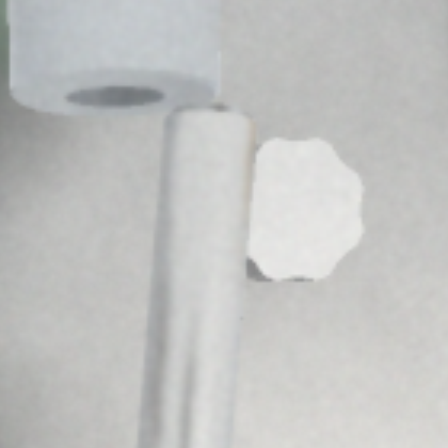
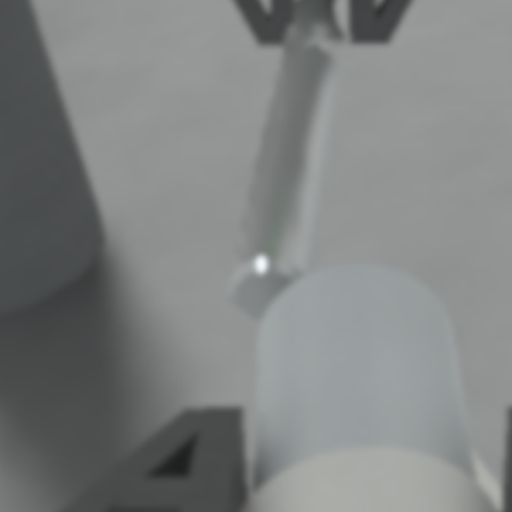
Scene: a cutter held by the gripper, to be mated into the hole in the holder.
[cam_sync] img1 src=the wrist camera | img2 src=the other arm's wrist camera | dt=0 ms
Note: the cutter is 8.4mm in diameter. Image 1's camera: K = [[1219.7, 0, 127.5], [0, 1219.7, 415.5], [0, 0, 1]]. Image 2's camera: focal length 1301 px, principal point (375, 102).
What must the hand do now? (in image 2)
Tilt the cutter's tail end 6° left and 3° away from the camera, pivoting on its leading end. Shift the cutter 9 mm right and 4 mm away from the camera. Then push it straight in.
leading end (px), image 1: (211, 113)
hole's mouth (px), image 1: (115, 97)
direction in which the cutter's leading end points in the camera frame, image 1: [0.08, -1.00, 0.00]
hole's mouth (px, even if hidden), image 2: (355, 339)
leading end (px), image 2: (268, 296)
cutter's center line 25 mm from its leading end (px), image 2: (294, 154)
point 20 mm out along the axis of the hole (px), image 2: (348, 225)
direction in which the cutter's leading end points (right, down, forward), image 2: [-0.05, 0.53, -0.85]
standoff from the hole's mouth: 2 mm
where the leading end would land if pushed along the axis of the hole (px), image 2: (268, 311)
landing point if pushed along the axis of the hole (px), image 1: (211, 86)

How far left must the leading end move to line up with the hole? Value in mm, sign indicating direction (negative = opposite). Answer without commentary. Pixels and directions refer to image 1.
9
